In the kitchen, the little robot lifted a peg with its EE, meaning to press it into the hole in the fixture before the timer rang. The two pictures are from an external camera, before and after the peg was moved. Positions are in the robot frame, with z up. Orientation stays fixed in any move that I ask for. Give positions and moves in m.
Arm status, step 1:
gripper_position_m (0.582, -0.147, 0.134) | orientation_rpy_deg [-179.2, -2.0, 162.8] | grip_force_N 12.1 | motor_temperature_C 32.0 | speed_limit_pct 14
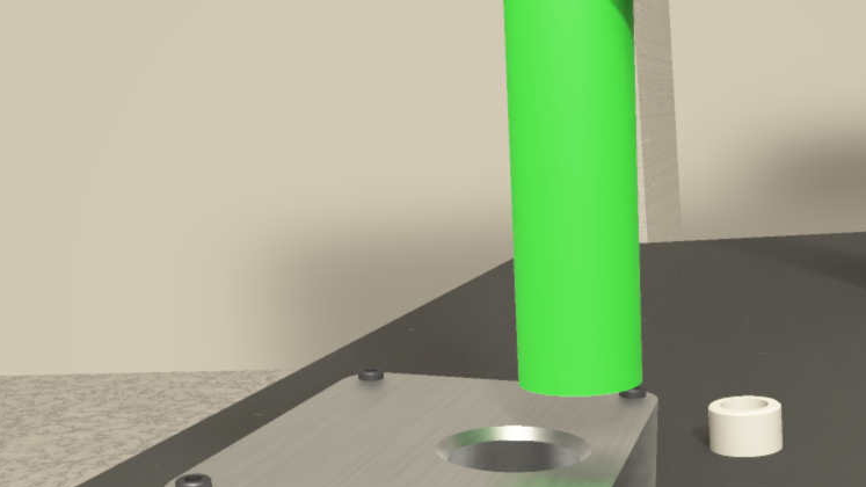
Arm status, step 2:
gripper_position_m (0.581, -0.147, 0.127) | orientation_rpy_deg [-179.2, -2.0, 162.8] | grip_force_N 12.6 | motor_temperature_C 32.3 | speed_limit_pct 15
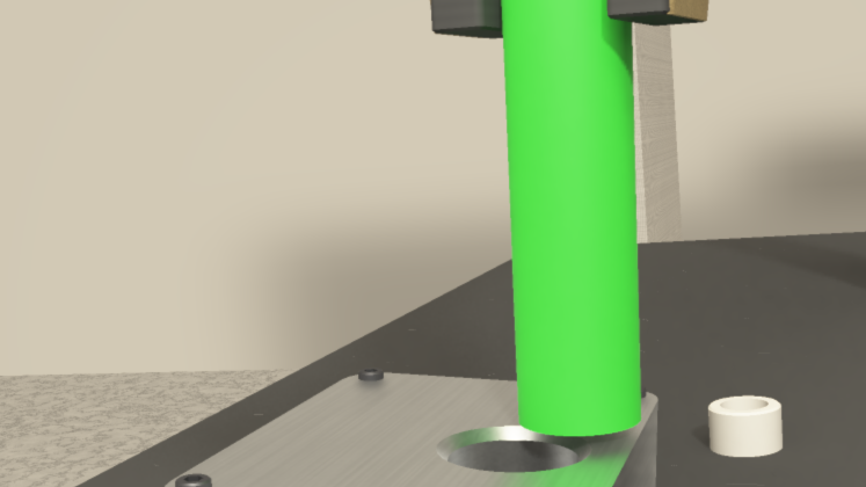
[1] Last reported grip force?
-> 12.6 N

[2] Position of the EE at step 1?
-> (0.582, -0.147, 0.134)

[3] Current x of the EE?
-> 0.581

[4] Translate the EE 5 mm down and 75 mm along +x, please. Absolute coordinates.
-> (0.656, -0.147, 0.122)
